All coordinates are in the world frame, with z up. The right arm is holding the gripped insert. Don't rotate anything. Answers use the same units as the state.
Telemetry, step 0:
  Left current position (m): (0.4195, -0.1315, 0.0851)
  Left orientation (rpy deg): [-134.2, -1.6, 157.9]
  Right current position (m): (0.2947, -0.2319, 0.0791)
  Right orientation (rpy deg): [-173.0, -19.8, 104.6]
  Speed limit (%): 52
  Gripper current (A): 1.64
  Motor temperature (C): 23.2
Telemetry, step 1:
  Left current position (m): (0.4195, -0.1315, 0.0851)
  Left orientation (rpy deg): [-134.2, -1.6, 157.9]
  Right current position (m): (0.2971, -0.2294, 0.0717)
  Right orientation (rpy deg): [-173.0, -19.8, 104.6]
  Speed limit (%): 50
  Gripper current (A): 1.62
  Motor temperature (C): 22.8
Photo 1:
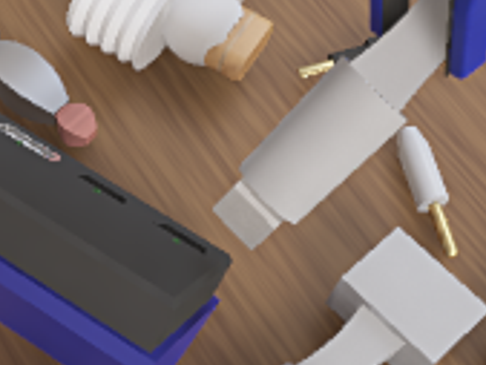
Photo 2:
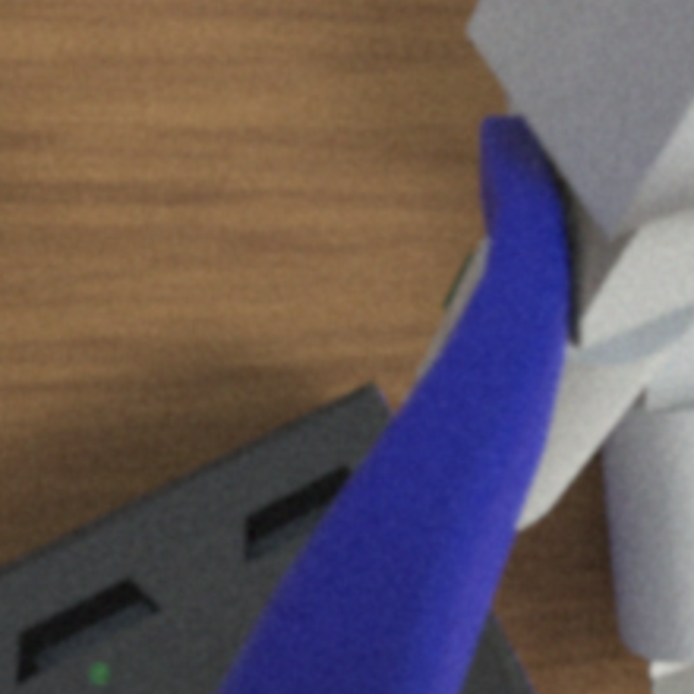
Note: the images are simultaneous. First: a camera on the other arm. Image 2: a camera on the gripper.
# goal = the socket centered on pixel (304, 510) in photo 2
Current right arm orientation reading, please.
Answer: [-173.0, -19.8, 104.6]
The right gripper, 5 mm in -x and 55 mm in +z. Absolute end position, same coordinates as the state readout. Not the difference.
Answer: (0.2921, -0.2294, 0.1267)
